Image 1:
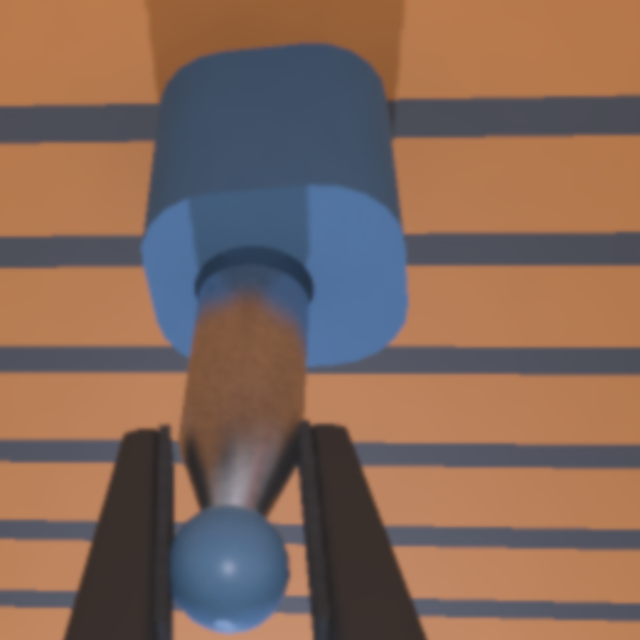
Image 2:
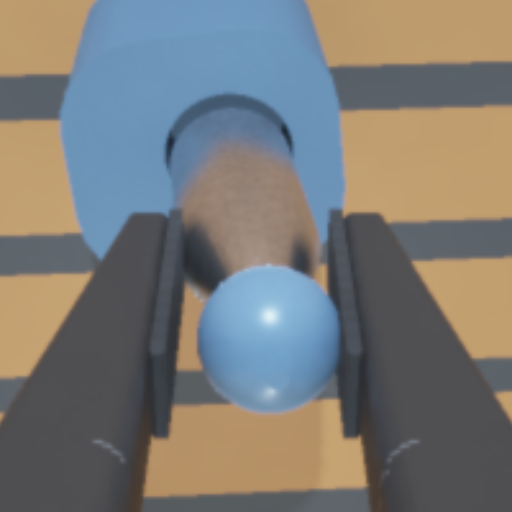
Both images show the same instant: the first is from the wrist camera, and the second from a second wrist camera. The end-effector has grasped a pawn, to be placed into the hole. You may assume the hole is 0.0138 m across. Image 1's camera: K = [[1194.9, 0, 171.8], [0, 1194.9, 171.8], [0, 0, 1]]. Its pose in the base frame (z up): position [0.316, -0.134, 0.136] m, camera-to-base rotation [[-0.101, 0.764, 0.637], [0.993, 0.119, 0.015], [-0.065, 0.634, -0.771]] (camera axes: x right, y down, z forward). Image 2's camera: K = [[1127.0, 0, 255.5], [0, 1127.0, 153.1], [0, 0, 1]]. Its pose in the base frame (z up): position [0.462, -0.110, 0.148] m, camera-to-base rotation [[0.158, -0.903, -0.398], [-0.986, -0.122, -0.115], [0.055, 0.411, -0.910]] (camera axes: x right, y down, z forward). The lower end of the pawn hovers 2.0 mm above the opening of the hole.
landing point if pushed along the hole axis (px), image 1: (253, 289)
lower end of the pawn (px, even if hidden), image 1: (253, 301)

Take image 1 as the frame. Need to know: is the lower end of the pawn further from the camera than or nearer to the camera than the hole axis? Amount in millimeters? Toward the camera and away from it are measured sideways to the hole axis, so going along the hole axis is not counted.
0.1 mm nearer
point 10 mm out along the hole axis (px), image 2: (232, 195)
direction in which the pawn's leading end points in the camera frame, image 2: [-0.11, -0.40, 0.91]
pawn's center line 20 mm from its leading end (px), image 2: (250, 252)
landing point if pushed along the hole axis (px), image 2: (229, 154)

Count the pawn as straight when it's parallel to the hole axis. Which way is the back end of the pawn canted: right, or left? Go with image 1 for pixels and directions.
It's canted left.

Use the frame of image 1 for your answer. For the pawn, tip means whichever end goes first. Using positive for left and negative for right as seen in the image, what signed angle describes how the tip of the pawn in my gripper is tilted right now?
-3°
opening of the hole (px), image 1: (253, 289)
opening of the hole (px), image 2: (229, 153)
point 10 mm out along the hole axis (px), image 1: (252, 354)
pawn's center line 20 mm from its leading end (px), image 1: (240, 444)
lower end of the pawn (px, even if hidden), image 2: (230, 162)

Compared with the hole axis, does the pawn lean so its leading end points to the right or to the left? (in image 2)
left

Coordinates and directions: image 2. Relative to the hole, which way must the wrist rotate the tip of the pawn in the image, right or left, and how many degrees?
Right, 3 degrees
